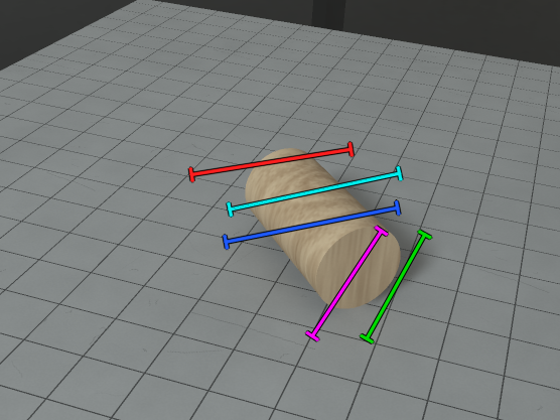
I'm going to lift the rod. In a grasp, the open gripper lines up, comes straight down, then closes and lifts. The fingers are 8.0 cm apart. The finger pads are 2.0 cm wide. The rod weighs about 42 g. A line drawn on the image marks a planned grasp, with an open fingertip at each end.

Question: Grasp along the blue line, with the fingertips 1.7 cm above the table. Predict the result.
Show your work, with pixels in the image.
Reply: Open fingertips: (225, 241) and (397, 207)
Way in: clear.
The fingers overlap it by 1.9 cm from their tips.
Width at the pads: 3.6 cm
Once gripped, the pads press on it head-on.
Weight: about 42 g
Center of mass: (318, 223), 0.2 cm horizontally from the middle of where it's gripped
The pads can hold that.
Answer: It's held firmly, and lifts cleanly.
